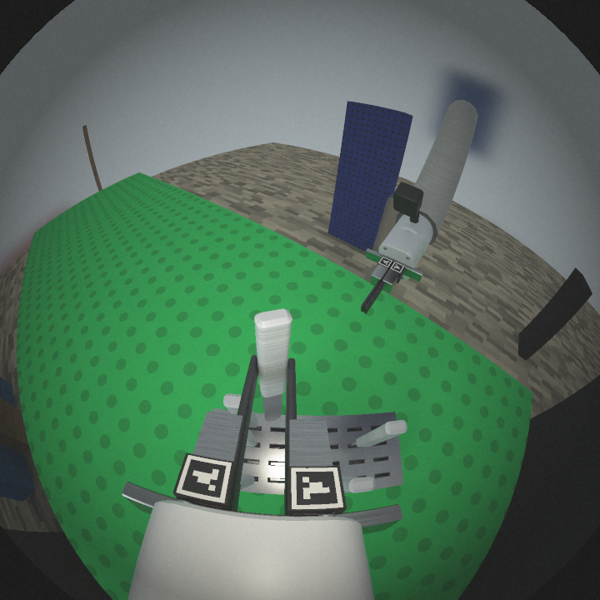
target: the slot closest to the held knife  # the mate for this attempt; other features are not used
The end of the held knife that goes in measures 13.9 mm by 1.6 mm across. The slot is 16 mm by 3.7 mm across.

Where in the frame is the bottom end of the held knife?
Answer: [272, 420]
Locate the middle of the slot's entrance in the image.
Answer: [278, 429]
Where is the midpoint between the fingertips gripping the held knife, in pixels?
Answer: [272, 365]
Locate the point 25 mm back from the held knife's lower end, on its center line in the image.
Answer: [272, 410]
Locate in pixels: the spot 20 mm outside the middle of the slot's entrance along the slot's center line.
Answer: [278, 426]
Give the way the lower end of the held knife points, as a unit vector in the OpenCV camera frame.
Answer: [-0.10, 0.75, 0.66]
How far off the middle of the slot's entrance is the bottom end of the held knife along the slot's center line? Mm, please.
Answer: Hard to tell from nearly end-on: about 21 to 47 mm. A look from the side would settle it.
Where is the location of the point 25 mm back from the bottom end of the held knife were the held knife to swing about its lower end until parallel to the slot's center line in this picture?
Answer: [271, 414]
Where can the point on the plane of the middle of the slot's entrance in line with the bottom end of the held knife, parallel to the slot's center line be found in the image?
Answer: [273, 426]
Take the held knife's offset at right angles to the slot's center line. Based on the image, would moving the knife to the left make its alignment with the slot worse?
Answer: Yes
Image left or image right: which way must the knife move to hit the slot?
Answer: Image right
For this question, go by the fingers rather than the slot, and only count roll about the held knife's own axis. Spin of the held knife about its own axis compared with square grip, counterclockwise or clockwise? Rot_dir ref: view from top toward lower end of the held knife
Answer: counterclockwise
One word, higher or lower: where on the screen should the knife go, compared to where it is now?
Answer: lower
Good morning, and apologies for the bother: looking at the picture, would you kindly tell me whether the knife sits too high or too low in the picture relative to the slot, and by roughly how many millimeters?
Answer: Too high, by 3 mm
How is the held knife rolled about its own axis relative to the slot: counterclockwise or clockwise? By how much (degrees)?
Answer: 20° counterclockwise
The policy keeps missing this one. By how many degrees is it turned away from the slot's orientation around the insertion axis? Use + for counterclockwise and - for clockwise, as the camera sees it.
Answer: 20°
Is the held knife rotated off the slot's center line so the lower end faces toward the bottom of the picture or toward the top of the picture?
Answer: down
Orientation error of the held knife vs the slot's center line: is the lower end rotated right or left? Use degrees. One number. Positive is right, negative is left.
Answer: -2
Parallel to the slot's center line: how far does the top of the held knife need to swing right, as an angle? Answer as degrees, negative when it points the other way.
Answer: -2
